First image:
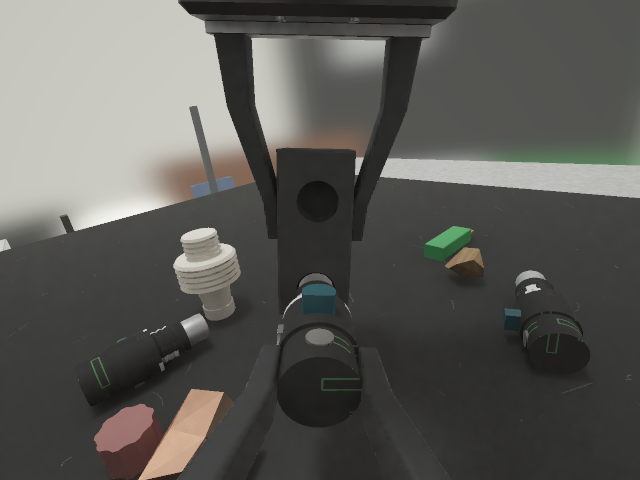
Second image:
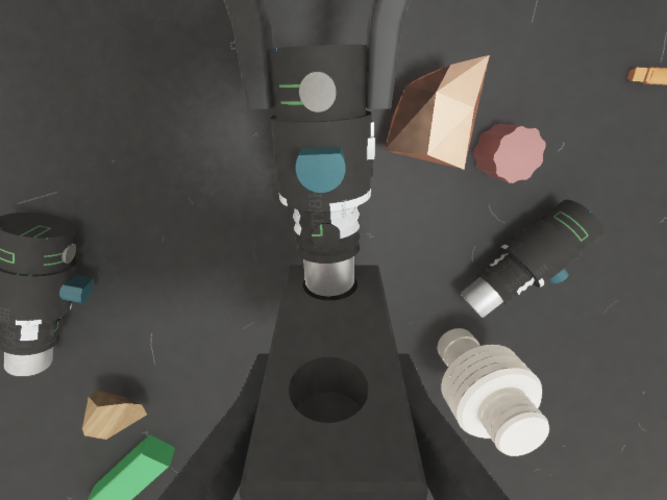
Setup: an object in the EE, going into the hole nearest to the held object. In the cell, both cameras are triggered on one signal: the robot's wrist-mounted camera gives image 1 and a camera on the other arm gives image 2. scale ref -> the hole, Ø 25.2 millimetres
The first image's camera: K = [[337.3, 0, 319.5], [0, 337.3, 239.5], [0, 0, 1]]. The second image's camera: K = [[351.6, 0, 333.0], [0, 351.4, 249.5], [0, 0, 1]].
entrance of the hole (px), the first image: [315, 290]
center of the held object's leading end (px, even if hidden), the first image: [315, 288]
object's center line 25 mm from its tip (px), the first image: [316, 307]
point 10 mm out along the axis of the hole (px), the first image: [315, 297]
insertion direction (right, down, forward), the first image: [0.01, -0.28, 0.96]
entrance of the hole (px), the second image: [330, 284]
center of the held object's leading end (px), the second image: [330, 282]
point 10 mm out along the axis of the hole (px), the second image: [330, 265]
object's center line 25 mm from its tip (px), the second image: [327, 232]
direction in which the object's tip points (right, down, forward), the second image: [0.04, 0.88, 0.47]
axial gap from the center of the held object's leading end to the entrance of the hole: 2.5 mm
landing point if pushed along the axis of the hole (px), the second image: [330, 287]
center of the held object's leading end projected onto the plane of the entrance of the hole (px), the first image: [316, 287]
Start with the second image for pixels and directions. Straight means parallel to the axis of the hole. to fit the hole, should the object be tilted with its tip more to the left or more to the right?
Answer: left
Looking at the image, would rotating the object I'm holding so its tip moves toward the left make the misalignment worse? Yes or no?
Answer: No
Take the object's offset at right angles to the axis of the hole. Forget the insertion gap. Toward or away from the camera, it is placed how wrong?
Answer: Too much toward the camera
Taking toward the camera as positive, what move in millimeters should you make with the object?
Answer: -2.4 mm
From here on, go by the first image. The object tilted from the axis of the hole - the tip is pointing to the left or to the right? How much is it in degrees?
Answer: left, 2 degrees
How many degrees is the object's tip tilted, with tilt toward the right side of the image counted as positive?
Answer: -2°
